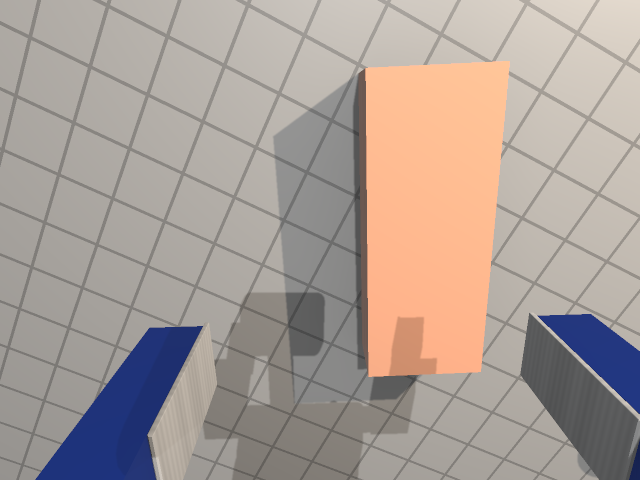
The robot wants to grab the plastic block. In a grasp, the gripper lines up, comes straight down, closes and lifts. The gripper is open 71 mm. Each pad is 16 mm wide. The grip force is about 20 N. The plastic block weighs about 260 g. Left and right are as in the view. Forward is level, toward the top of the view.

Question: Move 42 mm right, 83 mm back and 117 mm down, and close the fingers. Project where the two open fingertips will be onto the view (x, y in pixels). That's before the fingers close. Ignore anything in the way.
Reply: [349, 359] and [475, 355]

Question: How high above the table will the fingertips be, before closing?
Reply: 18 mm

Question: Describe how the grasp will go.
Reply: It's held firmly, and lifts cleanly.
